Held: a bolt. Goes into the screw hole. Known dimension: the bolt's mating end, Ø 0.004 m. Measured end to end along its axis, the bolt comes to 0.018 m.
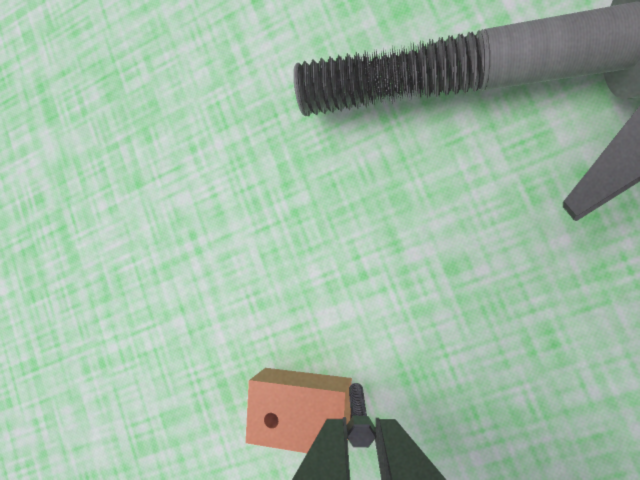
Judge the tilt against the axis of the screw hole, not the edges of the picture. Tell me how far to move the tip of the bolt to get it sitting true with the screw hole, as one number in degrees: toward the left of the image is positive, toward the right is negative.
-11°
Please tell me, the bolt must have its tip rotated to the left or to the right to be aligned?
To the right.
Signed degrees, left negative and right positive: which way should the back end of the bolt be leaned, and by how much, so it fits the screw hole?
-11°
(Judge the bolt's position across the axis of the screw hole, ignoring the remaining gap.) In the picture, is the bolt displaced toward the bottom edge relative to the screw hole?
No
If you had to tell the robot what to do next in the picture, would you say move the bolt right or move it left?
I'd say move it left.
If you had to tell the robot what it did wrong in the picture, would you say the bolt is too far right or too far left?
I'd say it's too far right.
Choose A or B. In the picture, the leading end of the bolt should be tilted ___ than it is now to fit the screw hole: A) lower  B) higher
A
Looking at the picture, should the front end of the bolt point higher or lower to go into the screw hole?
lower
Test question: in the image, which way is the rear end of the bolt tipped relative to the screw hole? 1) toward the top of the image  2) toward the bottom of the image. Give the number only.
2
